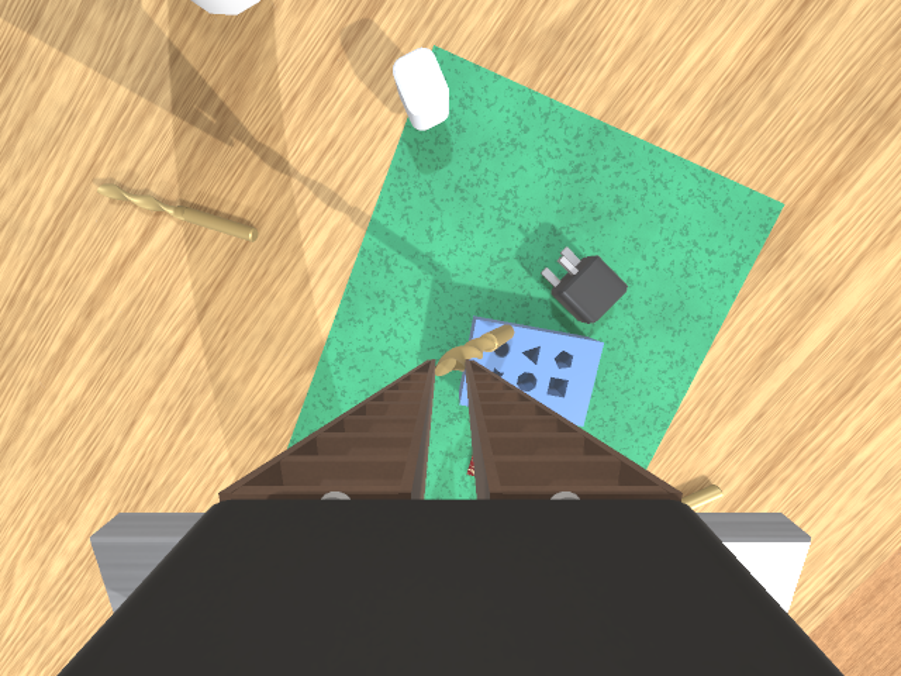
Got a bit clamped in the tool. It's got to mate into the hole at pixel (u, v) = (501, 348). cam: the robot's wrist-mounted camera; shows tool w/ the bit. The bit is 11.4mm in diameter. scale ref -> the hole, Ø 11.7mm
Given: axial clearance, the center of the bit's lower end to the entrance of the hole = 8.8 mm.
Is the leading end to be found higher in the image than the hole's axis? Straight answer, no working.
yes
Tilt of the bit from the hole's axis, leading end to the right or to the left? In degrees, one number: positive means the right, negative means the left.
21
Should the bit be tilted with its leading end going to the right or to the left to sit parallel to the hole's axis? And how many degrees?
left, 21°
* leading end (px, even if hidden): (506, 332)
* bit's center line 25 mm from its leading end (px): (499, 336)
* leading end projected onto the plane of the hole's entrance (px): (504, 330)
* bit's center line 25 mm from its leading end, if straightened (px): (512, 336)
